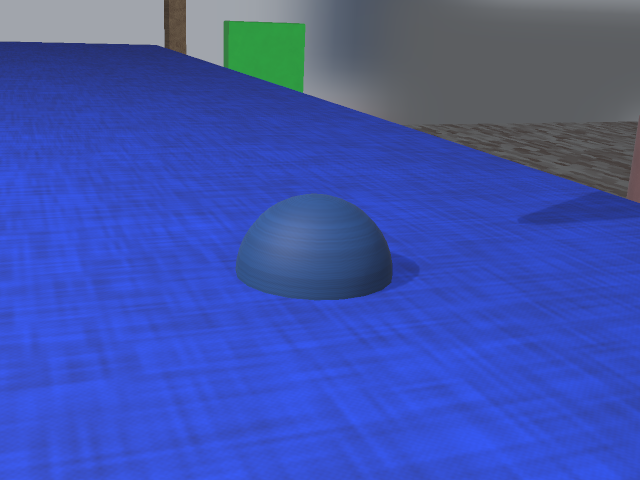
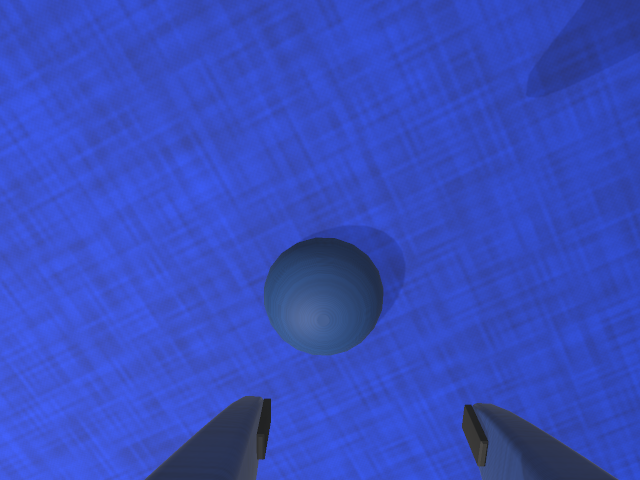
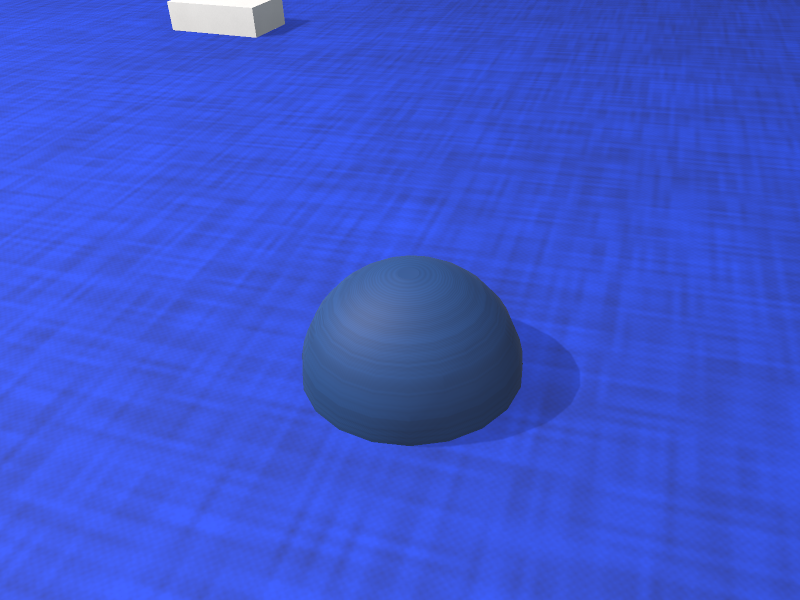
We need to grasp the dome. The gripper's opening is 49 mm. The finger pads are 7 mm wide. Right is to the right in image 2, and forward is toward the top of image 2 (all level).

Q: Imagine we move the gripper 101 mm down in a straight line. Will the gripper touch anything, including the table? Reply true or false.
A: true
